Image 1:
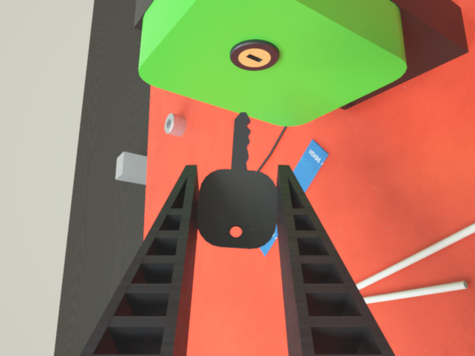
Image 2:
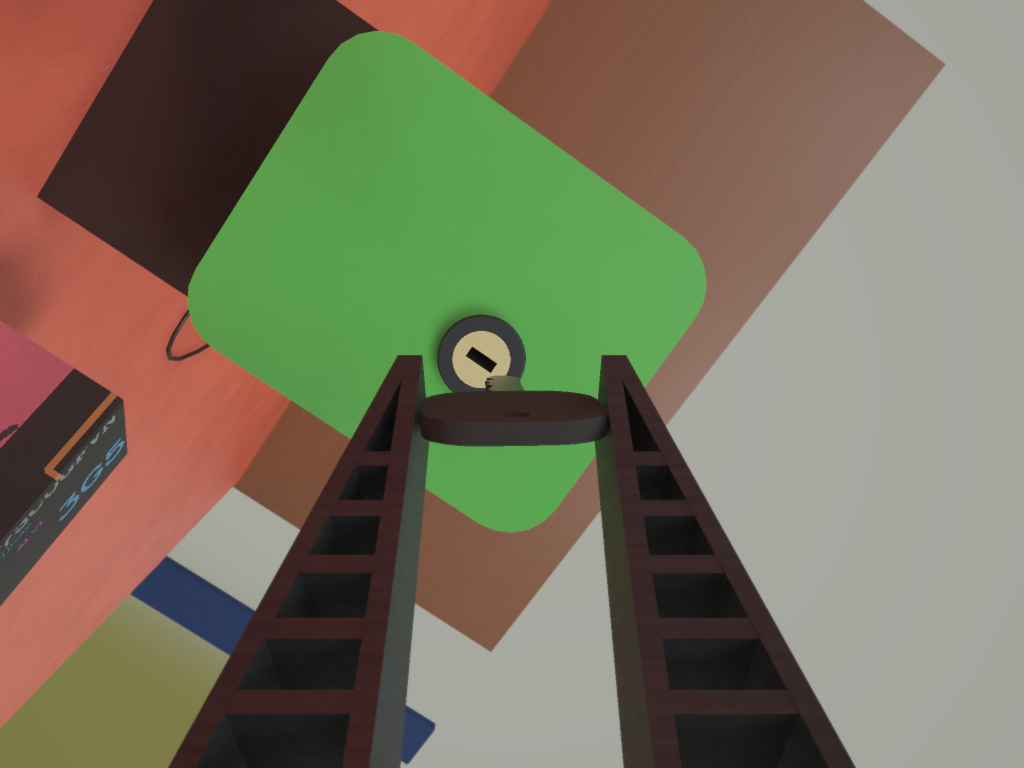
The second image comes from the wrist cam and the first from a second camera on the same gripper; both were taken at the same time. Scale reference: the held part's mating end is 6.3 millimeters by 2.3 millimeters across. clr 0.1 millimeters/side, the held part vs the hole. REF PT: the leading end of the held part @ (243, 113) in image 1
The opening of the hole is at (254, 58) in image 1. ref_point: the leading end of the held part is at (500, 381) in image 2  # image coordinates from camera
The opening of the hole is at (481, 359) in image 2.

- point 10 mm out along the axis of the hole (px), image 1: (254, 81)
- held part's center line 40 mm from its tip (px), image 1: (236, 223)
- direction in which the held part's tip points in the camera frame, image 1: [0.06, -0.96, 0.26]
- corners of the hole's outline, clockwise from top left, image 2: (472, 346), (497, 363), (490, 373), (465, 356)
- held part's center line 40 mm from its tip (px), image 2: (514, 422)
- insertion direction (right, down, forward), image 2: [-0.01, -0.17, 0.98]
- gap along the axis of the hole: 23 mm
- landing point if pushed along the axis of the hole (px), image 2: (500, 362)
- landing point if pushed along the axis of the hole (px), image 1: (243, 57)
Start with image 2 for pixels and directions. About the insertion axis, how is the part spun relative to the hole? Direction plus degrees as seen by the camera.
CCW 35°
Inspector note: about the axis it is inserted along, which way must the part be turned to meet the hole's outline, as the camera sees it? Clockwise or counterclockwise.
clockwise
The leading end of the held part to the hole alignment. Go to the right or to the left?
left
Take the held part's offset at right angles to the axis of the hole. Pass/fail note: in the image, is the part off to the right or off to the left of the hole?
Off to the right
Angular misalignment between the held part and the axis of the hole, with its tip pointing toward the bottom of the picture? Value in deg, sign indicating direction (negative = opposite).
1
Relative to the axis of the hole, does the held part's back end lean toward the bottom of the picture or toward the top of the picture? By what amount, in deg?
up, 1°
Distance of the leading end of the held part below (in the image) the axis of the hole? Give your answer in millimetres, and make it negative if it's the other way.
1
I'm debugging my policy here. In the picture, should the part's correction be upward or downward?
Upward
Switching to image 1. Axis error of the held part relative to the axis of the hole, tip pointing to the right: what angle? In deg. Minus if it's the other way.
3
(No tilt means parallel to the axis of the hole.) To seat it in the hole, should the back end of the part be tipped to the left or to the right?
right
